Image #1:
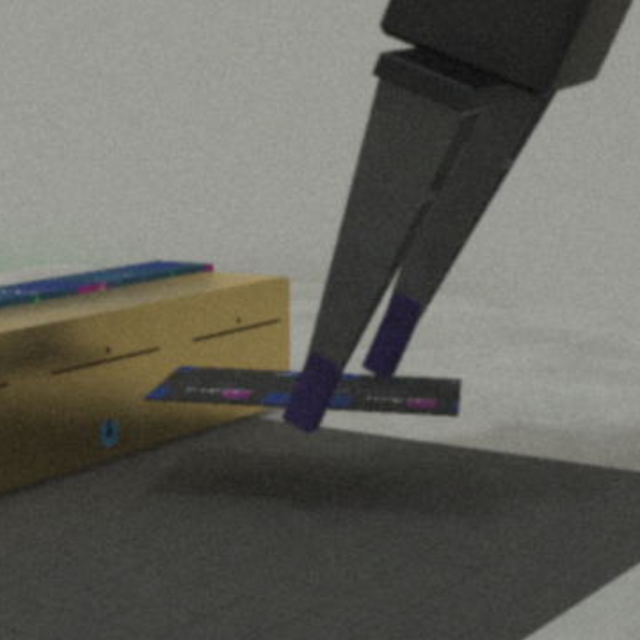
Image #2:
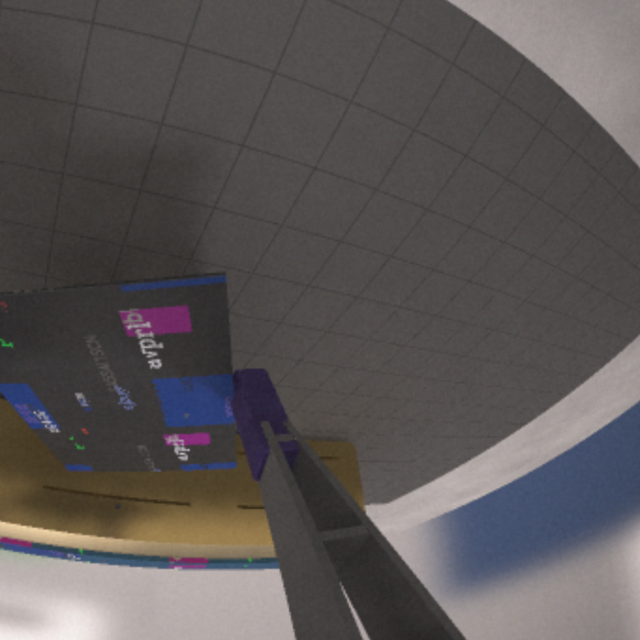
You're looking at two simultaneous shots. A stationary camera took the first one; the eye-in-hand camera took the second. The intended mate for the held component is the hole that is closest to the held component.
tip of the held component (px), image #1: (162, 382)
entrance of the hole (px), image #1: (107, 360)
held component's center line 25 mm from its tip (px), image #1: (245, 386)
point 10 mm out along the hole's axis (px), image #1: (132, 363)
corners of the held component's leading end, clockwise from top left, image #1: (143, 396), (178, 366), (178, 369), (143, 399)
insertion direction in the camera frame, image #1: [-0.74, -0.09, 0.67]
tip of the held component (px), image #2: (150, 470)
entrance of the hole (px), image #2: (118, 497)
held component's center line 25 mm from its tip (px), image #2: (134, 439)
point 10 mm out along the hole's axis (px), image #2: (124, 490)
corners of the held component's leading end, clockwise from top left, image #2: (73, 468), (231, 465), (231, 468), (73, 470)
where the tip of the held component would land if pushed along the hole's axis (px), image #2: (132, 490)
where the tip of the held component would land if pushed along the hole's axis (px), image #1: (98, 374)

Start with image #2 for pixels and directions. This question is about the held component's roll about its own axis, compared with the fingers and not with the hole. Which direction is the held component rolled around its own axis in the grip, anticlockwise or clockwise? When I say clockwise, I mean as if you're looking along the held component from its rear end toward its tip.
clockwise

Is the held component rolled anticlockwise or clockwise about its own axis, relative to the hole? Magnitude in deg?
clockwise, 0.9°

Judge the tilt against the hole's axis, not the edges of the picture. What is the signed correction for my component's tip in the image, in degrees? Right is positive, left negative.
-24.8°

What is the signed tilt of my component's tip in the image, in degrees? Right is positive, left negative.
24.8°

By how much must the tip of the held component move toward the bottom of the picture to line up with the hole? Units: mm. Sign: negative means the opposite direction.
3.2

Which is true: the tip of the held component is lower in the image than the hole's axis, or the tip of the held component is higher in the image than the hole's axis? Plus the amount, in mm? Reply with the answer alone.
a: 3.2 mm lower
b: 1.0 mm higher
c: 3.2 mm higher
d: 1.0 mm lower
c

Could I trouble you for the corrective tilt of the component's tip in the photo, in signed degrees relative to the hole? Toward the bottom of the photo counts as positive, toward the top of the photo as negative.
-2.8°

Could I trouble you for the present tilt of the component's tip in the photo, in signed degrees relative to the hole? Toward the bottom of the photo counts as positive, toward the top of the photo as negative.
+2.8°
